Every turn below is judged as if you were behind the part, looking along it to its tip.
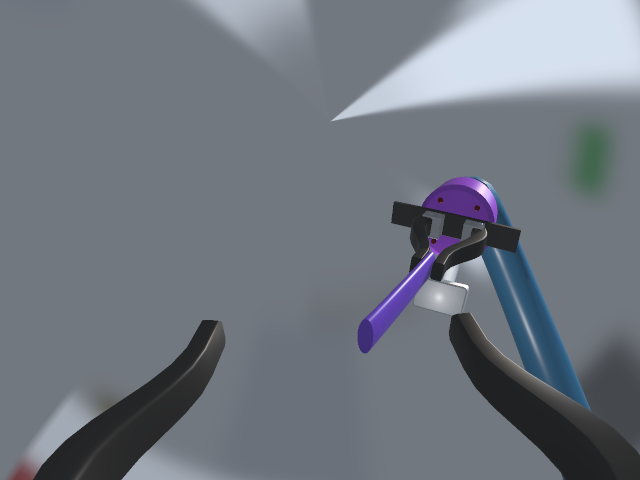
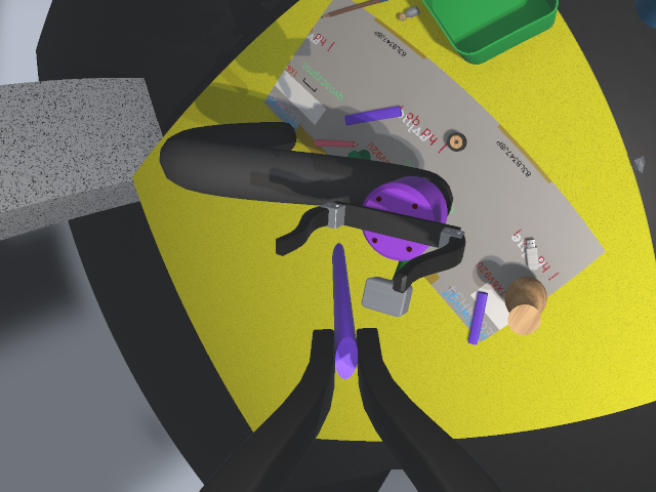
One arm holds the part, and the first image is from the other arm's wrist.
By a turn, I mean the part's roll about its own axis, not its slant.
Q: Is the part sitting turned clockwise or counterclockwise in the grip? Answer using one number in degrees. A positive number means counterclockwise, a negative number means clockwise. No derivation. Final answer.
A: -4
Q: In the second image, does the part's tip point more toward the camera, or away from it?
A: Away
